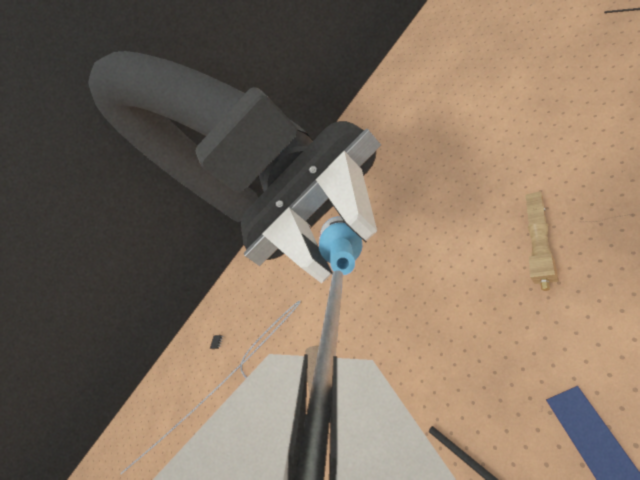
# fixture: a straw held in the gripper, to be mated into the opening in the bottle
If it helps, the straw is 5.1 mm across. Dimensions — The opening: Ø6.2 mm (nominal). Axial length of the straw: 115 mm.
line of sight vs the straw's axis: 18°
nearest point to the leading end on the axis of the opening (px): [343, 270]
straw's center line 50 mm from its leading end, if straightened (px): [340, 322]
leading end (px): [337, 275]
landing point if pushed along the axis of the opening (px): [337, 268]
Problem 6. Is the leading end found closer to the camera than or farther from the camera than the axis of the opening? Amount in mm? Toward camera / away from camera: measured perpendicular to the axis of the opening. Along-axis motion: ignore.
farther, 2.4 mm
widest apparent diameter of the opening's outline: 13 px
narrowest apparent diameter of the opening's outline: 12 px
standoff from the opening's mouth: 11.2 mm
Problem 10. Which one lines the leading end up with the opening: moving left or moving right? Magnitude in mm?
right, 2.8 mm
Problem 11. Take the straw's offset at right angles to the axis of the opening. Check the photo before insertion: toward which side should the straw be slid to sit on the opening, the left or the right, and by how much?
The right, 2.8 mm
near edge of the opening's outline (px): [342, 257]
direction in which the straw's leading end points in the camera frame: [0.09, -0.20, 0.98]
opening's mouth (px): [342, 263]
